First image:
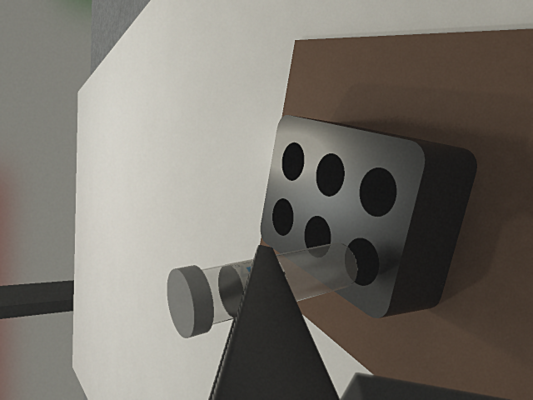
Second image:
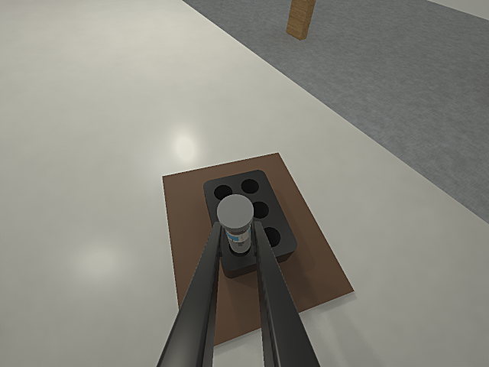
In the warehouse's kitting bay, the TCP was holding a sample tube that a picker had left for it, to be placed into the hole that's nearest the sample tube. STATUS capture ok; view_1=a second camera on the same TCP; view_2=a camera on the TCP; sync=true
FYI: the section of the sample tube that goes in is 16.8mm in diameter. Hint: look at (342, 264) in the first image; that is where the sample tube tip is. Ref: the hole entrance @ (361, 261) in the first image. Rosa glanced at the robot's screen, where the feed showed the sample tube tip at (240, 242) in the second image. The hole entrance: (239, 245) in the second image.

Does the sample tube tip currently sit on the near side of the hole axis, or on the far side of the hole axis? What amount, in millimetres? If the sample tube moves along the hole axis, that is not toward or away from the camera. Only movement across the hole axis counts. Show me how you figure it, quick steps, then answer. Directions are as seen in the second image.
The second image: tip at (240, 242), hole at (239, 245)
The first image: tip at (342, 264), hole at (361, 261)
Let g be the gap along the axis, d the offset away from the second image's camera, and s the offset to the right in the second image
s ≈ 0.2 mm
In the second image it looks 2.5 mm out along the axis: 0.32 g + 0.95 d = 2.5
In the first image it looks 6.8 mm out along the axis: 0.71 g + 0.46 d - 0.54 s = 6.8
Solving: g = 10.3 mm, d = -0.8 mm
=> 0.8 mm to the near side

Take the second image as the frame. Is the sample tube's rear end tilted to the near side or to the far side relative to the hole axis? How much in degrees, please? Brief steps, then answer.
If it were straight, the sample tube would be seen about 20° from end-on
It's seen about 15° from end-on
Its rear end leans 20 - 15 = 5° to the near side, so its tip points to the far side
=> 5 degrees to the near side

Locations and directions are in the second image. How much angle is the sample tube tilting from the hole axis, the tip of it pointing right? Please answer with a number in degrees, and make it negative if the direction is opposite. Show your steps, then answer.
Tip at (240, 242)
50 mm back along its center line: (236, 220)
If it were straight, that would be at (243, 214)
The difference has a component of 6.1 px left
At about 1.63 px/mm, that's 6.1 / 1.63 = 3.7 mm
Its rear end leans asin(3.7 / 50) = 4° that way, so its tip points right
=> 4
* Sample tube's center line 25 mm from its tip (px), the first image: (289, 277)
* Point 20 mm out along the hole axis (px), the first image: (321, 264)
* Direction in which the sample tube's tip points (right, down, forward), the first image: [0.83, -0.09, 0.55]
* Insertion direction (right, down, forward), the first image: [0.84, 0.02, 0.54]
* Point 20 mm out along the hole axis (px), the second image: (240, 237)
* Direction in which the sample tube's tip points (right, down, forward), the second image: [0.03, 0.51, 0.86]
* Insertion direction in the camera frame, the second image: [-0.05, 0.57, 0.82]
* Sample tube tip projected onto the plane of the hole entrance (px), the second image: (239, 246)
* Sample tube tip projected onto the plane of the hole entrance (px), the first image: (362, 262)

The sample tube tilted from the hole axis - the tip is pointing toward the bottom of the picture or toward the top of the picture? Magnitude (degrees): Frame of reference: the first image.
6 degrees up

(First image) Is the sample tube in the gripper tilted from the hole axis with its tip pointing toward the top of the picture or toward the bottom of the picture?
Up
